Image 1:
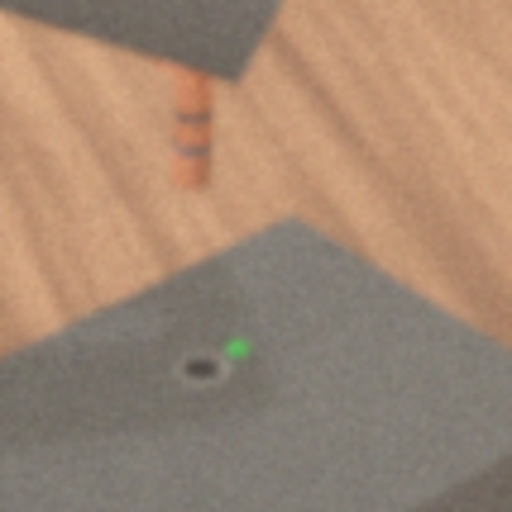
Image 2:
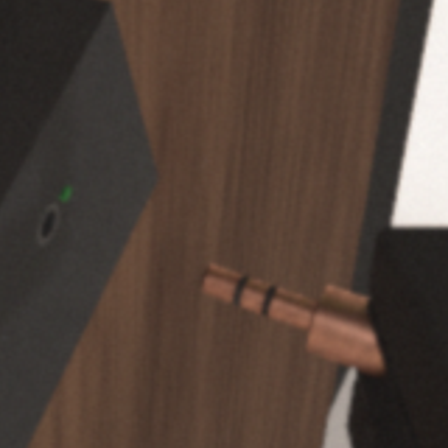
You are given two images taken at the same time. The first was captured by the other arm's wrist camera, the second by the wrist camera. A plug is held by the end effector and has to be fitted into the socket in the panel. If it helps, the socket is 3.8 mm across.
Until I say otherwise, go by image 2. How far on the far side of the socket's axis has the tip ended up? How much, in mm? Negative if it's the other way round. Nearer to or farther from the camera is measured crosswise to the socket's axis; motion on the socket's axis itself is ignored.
-0.6
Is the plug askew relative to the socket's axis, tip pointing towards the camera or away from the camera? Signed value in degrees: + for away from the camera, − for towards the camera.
-3
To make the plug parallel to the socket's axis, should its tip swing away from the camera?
yes
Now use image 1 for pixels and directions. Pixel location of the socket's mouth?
(201, 369)
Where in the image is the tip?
(191, 184)
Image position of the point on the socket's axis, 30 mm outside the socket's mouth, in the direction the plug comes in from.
(194, 104)
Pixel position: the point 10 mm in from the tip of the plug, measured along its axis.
(193, 92)
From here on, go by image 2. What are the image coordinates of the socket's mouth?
(48, 224)
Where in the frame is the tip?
(204, 277)
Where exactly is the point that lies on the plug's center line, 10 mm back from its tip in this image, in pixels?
(284, 306)
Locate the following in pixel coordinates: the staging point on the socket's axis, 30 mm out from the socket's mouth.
(274, 303)
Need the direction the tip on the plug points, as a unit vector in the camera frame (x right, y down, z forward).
[-0.90, -0.29, 0.34]
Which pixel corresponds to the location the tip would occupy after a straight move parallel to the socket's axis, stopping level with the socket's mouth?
(46, 222)
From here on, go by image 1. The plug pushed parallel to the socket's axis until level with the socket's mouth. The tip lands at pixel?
(196, 366)
